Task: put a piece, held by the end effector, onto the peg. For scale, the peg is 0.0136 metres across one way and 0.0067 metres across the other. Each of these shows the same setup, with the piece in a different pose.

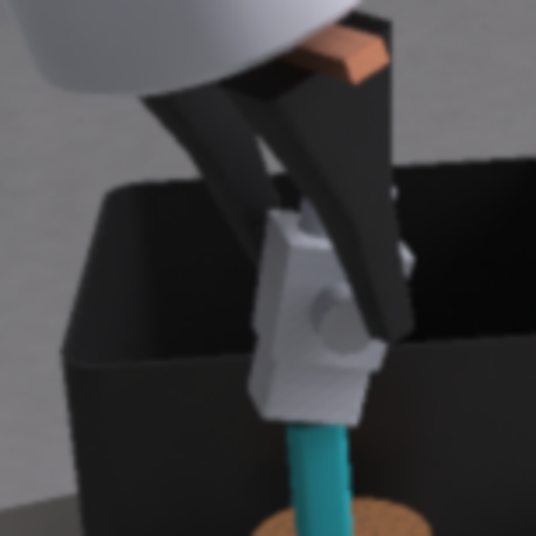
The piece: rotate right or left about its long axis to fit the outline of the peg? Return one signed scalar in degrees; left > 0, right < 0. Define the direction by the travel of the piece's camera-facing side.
-2
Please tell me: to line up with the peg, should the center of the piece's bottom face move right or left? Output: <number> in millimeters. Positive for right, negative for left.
+3
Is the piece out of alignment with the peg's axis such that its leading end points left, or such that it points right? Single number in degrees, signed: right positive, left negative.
-16
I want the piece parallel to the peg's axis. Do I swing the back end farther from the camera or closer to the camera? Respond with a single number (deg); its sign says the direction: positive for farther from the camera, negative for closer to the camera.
-1
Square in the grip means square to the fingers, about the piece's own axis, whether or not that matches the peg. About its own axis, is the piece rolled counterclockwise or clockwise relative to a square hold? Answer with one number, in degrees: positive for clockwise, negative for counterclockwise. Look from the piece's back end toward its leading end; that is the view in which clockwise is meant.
+19
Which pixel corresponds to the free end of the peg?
(315, 420)

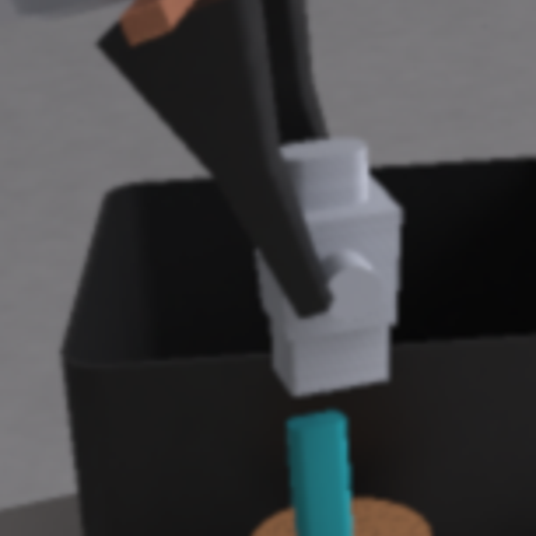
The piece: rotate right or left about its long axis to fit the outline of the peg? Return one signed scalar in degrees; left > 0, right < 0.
+2
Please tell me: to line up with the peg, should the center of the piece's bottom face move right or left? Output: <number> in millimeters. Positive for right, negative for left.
-4
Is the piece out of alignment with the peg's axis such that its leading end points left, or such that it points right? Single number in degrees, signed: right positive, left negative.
-2
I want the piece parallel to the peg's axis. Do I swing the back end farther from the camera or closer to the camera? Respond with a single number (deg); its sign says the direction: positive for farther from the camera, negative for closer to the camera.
+4
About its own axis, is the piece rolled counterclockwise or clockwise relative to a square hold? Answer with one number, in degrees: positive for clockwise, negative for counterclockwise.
-25
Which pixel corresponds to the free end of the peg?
(315, 420)

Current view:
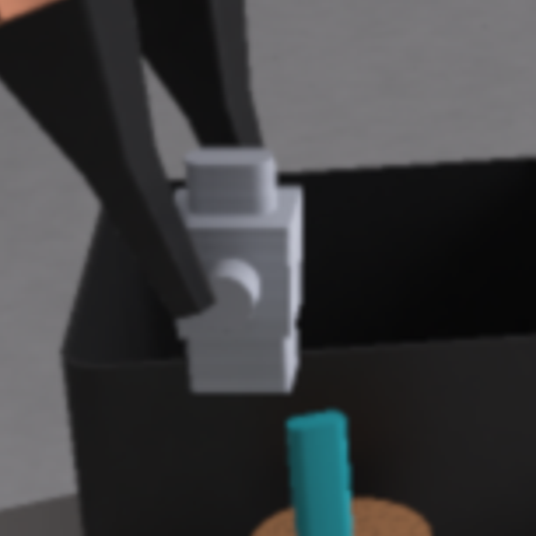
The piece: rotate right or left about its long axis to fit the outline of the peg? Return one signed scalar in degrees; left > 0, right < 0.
-22
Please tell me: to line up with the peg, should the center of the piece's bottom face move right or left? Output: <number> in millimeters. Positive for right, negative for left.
+16
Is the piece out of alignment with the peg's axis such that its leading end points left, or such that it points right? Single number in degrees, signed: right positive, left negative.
-1
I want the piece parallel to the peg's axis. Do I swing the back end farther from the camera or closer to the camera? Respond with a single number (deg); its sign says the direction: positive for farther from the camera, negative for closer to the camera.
+4
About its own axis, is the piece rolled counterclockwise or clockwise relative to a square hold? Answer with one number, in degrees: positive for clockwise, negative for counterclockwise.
-16
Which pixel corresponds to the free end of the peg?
(315, 420)

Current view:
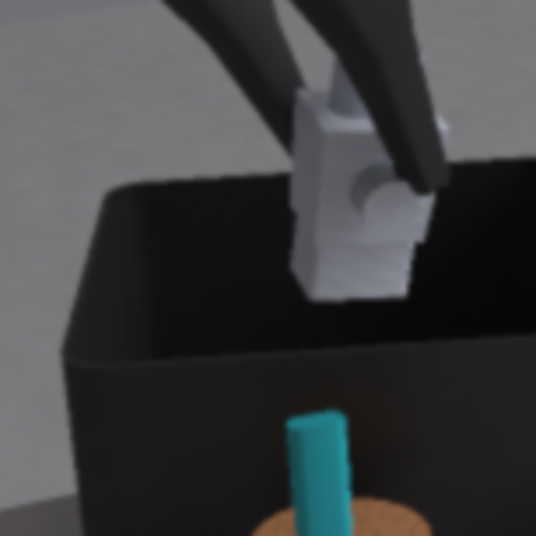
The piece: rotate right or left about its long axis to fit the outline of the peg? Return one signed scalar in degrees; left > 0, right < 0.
+2
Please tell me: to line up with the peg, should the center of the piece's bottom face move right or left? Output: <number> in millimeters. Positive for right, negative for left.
-10
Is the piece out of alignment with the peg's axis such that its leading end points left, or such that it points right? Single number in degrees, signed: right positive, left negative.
-11
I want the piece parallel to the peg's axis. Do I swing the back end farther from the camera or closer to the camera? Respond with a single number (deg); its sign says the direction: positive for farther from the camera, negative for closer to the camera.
+8
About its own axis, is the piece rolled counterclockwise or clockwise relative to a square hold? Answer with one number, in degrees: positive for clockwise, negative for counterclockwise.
+18
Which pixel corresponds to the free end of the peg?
(315, 420)

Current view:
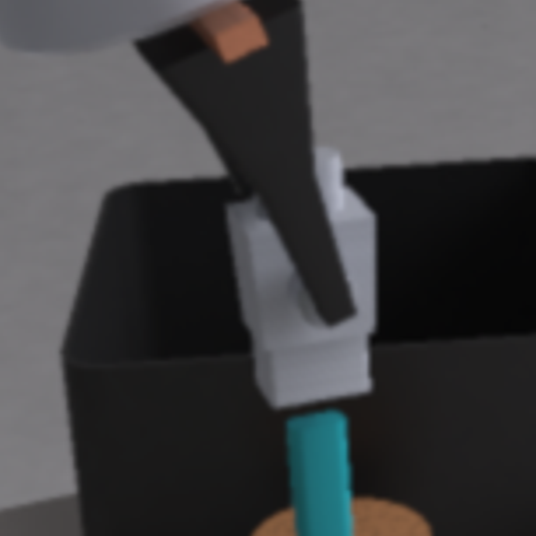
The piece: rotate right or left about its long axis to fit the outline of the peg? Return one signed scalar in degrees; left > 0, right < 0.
0
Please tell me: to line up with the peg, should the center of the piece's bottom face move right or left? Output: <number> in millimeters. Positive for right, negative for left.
0
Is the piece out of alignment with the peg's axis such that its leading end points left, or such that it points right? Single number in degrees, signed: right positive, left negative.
0
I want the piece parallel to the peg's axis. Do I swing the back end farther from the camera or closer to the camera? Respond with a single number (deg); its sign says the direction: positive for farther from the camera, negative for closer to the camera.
0
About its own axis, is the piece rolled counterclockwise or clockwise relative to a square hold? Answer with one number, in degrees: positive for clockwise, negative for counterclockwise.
0
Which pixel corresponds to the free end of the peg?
(315, 420)

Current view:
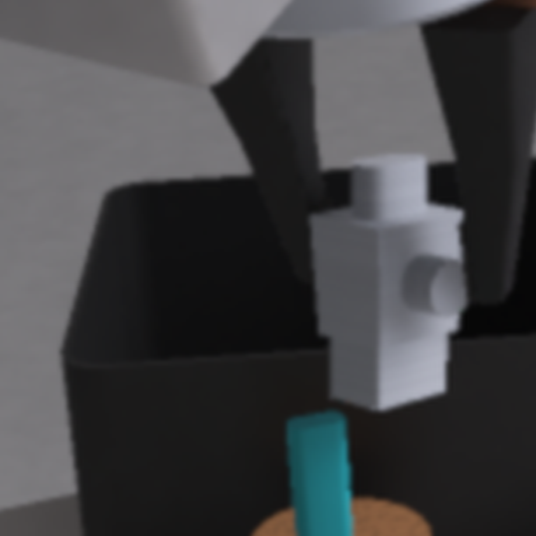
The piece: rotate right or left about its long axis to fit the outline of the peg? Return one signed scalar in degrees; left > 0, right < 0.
+28
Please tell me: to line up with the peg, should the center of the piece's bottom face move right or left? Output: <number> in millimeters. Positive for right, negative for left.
-17
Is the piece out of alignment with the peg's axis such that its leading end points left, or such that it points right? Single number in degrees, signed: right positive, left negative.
-4
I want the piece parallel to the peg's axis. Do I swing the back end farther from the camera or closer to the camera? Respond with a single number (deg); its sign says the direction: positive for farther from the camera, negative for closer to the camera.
-8
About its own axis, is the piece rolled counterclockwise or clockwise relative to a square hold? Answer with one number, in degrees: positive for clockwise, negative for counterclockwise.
+20
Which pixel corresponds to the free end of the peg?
(315, 420)

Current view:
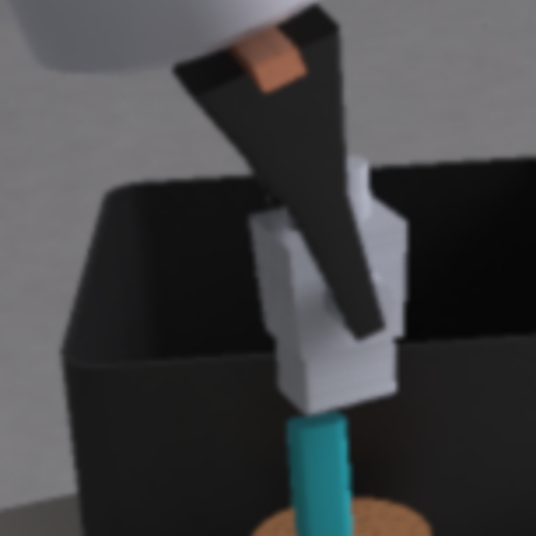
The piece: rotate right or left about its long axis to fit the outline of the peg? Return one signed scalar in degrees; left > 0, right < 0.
+9
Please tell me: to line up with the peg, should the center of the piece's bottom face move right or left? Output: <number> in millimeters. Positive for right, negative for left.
-6
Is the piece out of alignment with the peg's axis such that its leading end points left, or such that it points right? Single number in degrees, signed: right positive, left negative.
-1
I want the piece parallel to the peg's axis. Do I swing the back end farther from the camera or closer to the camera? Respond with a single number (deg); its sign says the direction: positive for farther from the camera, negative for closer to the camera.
+3
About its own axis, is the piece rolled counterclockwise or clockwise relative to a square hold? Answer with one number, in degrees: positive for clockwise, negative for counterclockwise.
-9
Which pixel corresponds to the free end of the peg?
(315, 420)

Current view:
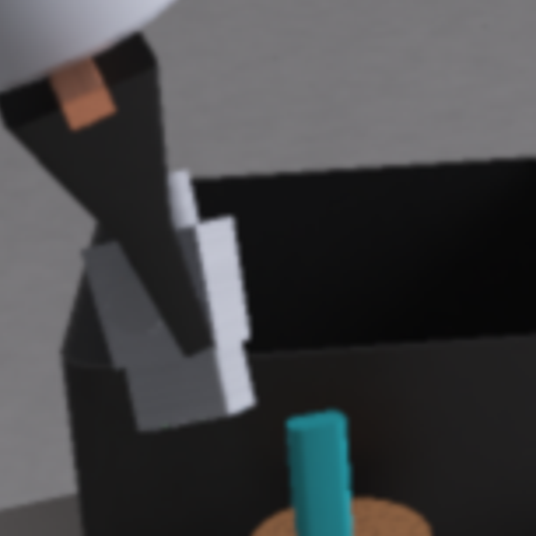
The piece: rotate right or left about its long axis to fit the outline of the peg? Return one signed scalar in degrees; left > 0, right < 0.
-32
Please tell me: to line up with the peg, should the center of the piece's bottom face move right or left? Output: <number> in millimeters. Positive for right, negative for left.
+27
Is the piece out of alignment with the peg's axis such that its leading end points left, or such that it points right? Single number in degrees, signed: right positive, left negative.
+7
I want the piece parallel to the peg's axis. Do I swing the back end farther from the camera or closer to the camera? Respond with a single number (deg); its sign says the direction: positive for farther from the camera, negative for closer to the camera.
-19
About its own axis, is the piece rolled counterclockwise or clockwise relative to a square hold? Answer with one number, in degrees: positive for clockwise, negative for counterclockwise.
+30
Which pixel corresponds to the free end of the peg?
(315, 420)
